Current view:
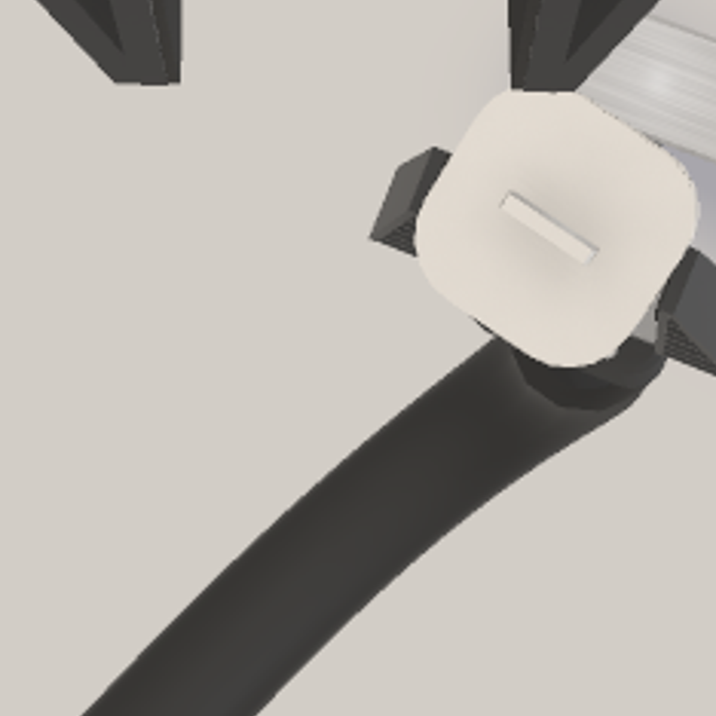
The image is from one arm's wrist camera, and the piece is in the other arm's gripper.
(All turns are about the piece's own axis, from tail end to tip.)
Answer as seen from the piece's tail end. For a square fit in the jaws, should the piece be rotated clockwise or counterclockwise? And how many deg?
clockwise, 12.5°
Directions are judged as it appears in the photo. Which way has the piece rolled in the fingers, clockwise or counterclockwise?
clockwise
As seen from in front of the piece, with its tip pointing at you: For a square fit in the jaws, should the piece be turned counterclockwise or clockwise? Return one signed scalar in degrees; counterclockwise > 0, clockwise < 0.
12.5
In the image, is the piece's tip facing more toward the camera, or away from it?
toward
